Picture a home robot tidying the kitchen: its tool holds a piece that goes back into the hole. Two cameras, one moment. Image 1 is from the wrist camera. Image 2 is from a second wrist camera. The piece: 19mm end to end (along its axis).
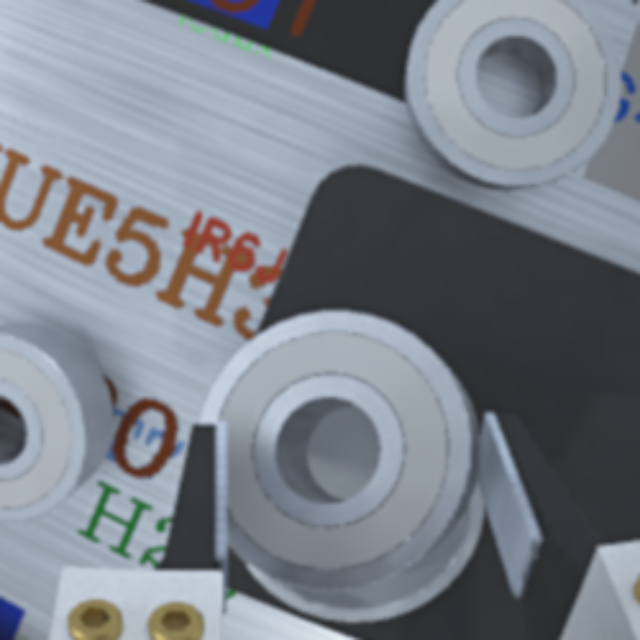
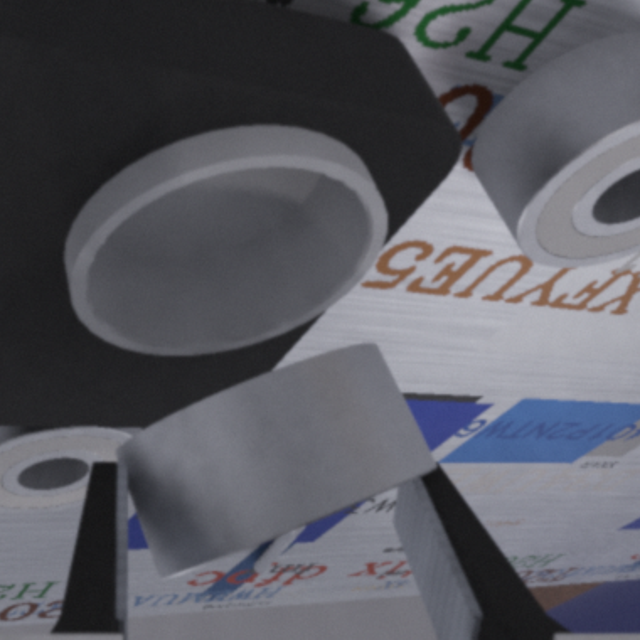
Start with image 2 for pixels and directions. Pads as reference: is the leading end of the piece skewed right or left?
left
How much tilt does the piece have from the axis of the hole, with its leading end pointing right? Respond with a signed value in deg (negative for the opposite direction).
-6
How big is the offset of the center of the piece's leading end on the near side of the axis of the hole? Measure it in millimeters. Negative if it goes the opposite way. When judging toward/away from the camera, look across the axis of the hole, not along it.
-15
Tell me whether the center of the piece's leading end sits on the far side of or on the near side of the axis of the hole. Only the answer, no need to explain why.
far side
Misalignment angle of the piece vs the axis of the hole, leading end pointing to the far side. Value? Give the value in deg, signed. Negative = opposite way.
-19
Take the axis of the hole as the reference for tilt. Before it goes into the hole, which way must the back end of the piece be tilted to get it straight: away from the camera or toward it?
The back end must be tilted 19° toward the camera.
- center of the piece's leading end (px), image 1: x=353, y=453
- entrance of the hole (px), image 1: x=355, y=508
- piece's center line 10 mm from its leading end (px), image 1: x=340, y=451
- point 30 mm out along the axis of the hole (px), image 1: x=347, y=567
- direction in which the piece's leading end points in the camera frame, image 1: [0.35, 0.34, 0.87]
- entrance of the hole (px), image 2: x=230, y=268
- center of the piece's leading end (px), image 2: x=246, y=401
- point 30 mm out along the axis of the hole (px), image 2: x=288, y=448
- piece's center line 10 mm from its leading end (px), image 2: x=272, y=463
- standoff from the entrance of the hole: 15 mm
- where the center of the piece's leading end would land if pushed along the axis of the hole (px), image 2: x=222, y=322
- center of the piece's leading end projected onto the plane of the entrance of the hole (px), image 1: x=356, y=432
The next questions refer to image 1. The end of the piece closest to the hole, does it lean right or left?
It leans right.
